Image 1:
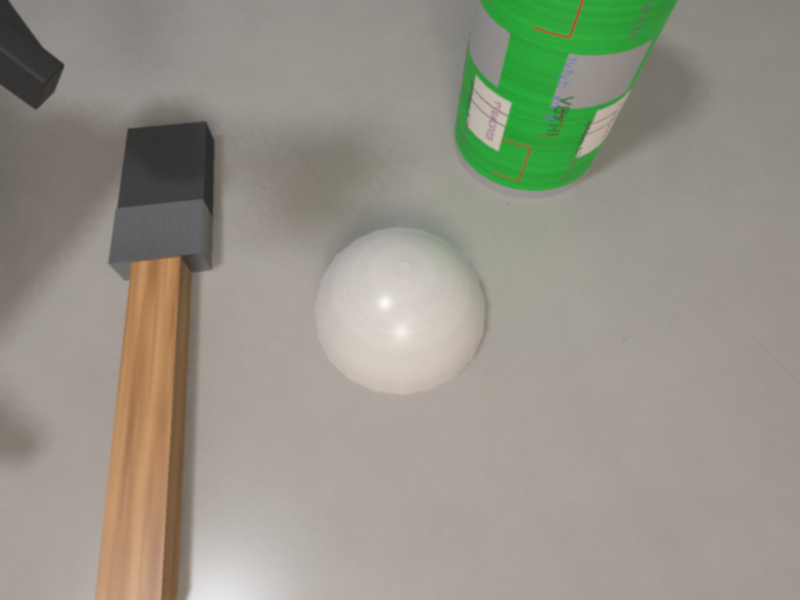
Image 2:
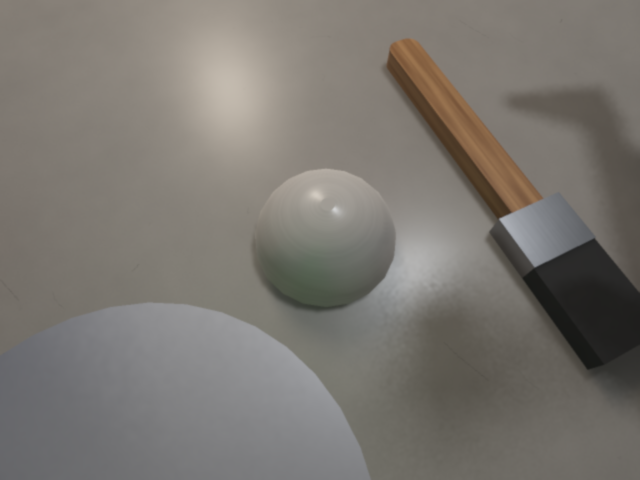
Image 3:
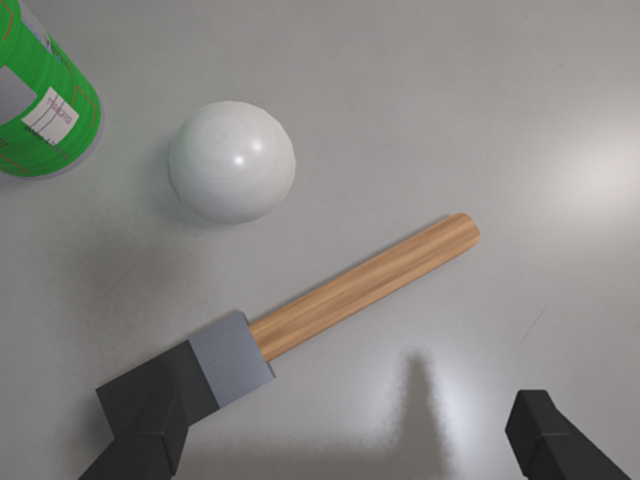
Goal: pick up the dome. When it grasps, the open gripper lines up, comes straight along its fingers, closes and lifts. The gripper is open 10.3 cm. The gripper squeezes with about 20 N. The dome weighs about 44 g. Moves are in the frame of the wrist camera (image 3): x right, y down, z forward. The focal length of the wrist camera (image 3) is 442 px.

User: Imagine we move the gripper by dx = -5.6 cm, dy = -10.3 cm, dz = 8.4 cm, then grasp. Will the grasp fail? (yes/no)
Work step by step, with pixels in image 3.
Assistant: Open fingertips: [125, 143] and [328, 144]
Their height above the table: 1.2 cm
Way in: clear.
The fingers overlap it by 2.8 cm from their tips.
Width at the pads: 6.3 cm
Once gripped, the pads press on it about 15° from head-on.
Weight: about 44 g
Center of mass: [229, 155]
The pads can hold that.
Answer: no

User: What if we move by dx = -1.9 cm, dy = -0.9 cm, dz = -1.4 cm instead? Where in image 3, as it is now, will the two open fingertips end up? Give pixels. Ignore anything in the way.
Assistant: [105, 396] and [464, 397]

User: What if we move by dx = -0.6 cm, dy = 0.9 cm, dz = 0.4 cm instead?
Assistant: [170, 434] and [486, 434]

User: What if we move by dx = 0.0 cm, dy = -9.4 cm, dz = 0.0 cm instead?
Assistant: [185, 112] and [509, 114]

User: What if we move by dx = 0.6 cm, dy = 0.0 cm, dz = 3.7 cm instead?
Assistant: [228, 374] and [484, 375]

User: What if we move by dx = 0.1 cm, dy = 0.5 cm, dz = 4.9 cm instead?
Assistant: [223, 376] and [463, 377]

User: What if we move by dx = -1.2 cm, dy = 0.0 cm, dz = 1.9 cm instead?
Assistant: [167, 389] and [453, 390]

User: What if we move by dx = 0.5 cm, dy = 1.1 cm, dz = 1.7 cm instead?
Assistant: [212, 421] and [502, 422]
